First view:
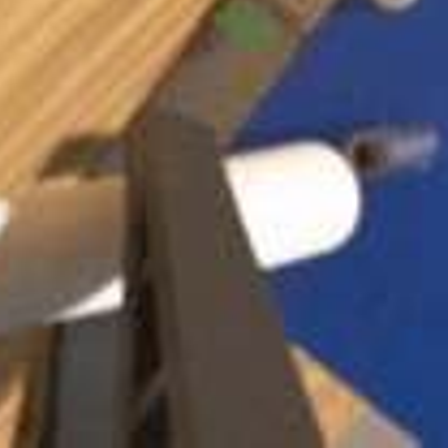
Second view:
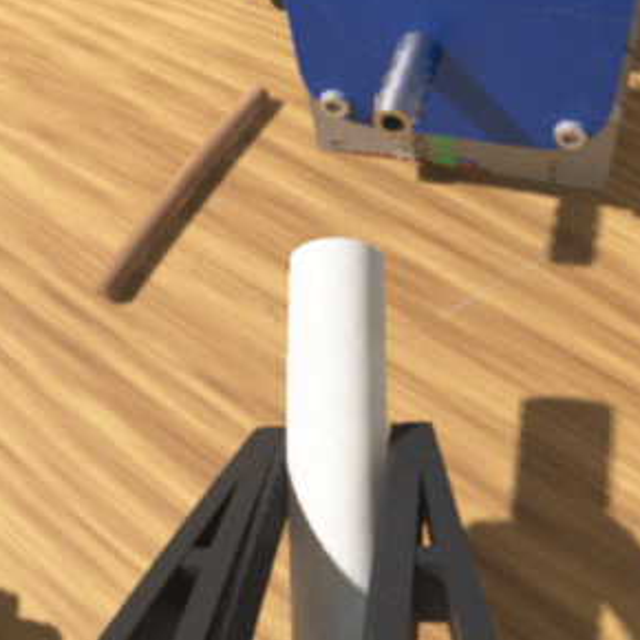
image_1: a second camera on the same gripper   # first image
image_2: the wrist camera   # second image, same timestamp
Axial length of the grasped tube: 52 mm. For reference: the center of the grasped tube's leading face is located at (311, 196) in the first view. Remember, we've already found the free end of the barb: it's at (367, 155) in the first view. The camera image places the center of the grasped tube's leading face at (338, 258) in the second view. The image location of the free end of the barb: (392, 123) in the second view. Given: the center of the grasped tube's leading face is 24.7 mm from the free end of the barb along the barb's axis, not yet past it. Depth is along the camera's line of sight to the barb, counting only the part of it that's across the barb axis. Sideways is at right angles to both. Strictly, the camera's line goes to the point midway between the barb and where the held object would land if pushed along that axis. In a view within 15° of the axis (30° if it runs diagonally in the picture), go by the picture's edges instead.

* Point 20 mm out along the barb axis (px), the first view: (302, 170)
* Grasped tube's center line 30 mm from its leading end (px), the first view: (78, 248)
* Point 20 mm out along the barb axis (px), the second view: (351, 242)
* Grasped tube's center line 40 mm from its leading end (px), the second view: (342, 627)
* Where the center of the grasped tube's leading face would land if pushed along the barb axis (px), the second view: (392, 105)
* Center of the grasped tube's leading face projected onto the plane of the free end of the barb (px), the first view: (391, 174)

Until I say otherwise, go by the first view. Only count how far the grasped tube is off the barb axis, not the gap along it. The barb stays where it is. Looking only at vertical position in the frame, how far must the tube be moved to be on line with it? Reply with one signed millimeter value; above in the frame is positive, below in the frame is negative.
+2.8 mm

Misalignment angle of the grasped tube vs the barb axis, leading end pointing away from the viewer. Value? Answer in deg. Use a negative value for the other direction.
-17

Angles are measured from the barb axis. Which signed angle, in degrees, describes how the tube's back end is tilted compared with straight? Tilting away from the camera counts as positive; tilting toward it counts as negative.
+17°

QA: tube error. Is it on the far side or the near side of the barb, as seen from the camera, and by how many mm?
Near side, 2.0 mm

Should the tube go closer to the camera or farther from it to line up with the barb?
Farther
